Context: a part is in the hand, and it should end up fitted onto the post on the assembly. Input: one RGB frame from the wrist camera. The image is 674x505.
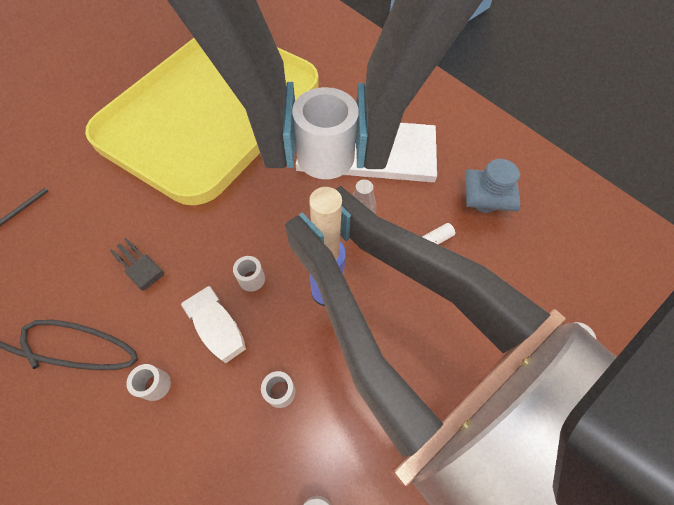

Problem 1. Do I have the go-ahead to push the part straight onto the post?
Yes. It's lined up and straight, so push it straight on.
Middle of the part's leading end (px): (325, 156)
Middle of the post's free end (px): (325, 200)
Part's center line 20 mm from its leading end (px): (325, 113)
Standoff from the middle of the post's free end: 27.1 mm
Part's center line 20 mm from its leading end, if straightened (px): (325, 113)
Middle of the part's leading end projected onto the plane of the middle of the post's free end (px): (326, 200)
